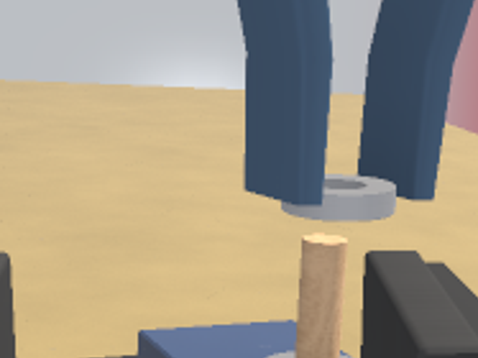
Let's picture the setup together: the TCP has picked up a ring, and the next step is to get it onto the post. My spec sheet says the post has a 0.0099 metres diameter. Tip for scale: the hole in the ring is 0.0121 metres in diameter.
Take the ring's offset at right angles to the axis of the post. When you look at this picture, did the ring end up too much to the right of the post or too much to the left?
right

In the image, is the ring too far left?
No
